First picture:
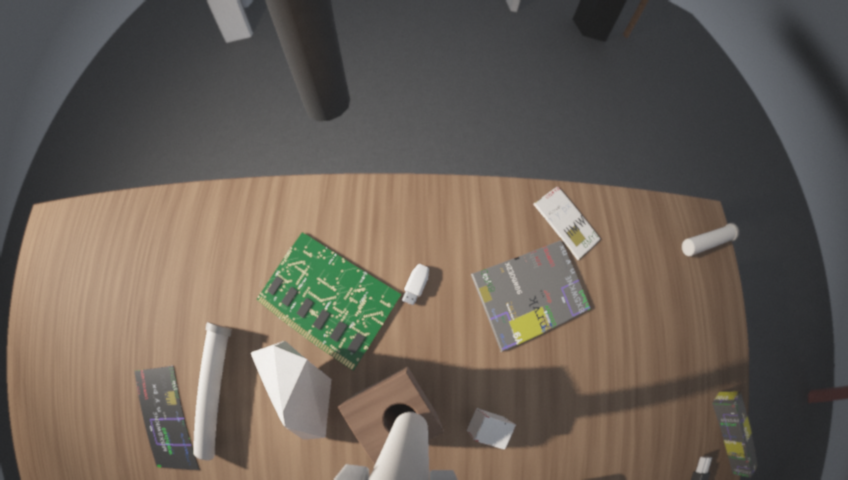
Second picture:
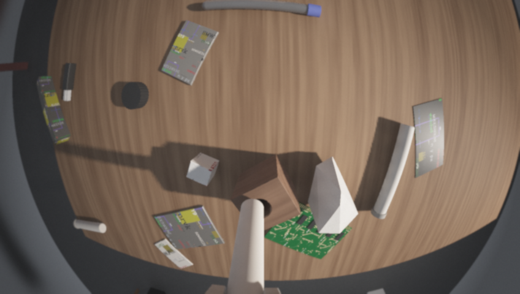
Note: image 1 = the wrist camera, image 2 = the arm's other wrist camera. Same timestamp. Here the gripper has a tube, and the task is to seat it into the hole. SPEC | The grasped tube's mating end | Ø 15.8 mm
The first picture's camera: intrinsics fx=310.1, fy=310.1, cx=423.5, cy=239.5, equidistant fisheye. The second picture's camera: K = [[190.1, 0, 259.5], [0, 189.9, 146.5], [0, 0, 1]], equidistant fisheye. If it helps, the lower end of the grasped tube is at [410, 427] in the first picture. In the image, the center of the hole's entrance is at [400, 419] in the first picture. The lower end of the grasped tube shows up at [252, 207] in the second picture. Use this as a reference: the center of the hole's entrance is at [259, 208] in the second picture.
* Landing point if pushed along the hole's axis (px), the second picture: [252, 205]
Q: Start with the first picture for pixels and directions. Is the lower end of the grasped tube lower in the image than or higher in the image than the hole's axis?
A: Lower
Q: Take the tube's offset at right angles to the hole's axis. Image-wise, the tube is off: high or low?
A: Low
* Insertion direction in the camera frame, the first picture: [-0.04, 0.34, 0.94]
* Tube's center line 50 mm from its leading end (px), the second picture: [247, 262]
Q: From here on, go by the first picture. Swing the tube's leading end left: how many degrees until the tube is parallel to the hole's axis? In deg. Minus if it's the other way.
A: 2
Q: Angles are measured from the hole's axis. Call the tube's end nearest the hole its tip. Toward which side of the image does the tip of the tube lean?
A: Right
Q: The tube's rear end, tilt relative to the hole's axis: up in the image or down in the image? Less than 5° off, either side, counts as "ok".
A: ok
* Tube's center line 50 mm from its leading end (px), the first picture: [404, 461]
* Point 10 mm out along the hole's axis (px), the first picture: [399, 424]
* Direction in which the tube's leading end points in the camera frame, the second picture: [0.01, -0.29, 0.96]
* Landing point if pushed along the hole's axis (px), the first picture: [410, 425]
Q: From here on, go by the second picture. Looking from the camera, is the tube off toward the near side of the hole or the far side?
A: Near side
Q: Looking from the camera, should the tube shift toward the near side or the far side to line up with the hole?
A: Far side
